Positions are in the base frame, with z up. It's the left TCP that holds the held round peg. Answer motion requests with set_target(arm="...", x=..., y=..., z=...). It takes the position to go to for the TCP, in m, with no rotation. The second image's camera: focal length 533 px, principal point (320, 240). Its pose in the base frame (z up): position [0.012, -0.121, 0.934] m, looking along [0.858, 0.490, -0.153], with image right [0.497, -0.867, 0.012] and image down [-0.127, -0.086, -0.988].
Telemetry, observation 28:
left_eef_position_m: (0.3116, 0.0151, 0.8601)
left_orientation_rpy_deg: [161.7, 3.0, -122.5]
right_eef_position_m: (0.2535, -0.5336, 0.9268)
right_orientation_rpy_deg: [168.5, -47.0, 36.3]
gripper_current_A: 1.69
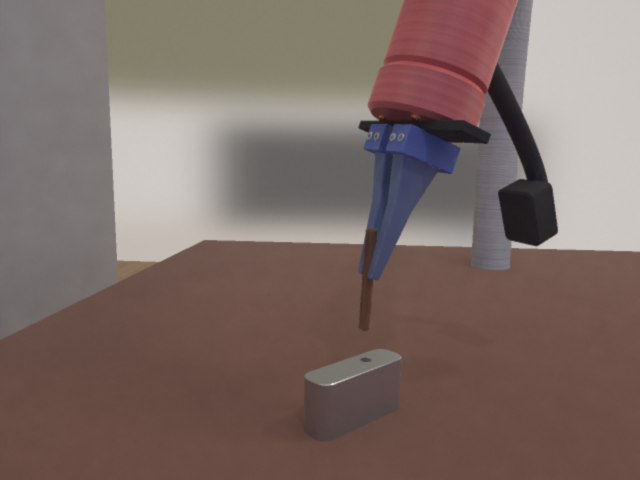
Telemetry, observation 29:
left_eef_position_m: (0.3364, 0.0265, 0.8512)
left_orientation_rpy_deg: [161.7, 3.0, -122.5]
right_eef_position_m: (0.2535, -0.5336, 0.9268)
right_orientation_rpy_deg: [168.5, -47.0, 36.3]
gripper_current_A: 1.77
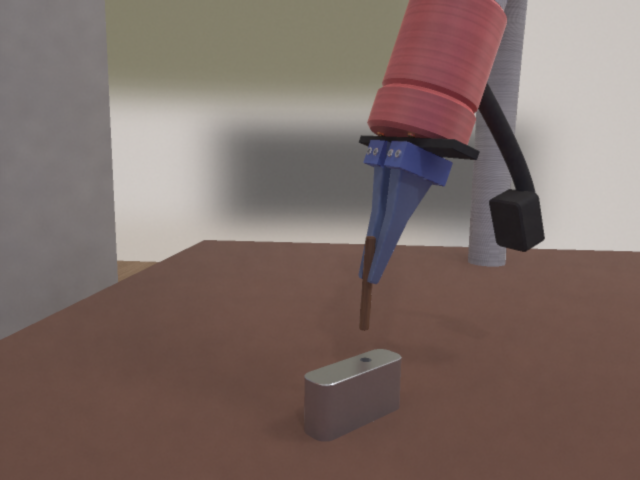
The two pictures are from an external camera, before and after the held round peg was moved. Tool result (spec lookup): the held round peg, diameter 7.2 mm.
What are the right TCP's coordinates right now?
(0.2535, -0.5336, 0.9268)

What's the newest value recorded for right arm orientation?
[168.5, -47.0, 36.3]
